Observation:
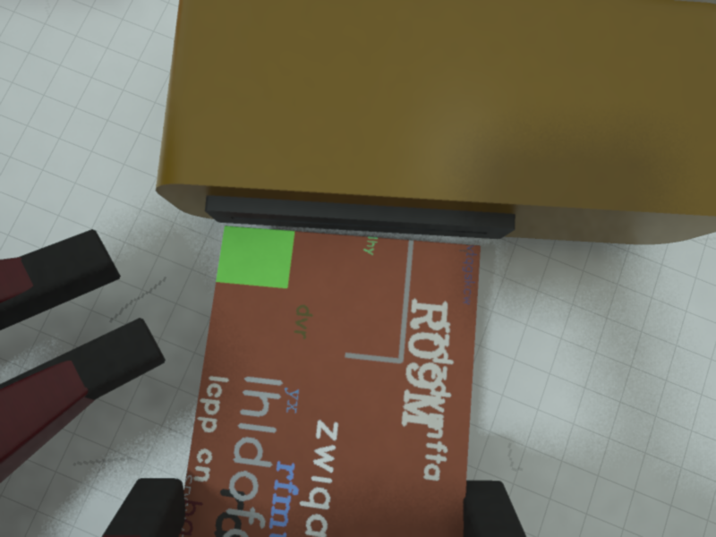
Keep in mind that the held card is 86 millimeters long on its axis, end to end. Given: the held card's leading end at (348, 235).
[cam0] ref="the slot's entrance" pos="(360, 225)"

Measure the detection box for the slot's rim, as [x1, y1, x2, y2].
[235, 217, 483, 233]

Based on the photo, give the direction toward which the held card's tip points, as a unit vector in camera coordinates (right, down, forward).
[0.10, -0.98, 0.16]

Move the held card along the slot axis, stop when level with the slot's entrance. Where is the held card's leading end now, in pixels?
(349, 223)

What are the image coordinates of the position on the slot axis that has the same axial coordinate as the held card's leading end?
(359, 237)

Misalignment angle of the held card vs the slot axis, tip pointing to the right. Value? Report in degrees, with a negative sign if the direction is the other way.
+3

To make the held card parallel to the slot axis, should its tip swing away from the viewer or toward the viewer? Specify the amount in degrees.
1° toward

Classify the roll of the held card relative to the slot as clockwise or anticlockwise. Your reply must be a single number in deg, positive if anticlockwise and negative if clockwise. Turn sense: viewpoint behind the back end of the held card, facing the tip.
+7

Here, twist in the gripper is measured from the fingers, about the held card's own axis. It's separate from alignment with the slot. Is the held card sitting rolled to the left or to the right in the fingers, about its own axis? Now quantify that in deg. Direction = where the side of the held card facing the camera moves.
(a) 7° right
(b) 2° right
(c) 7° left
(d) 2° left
c
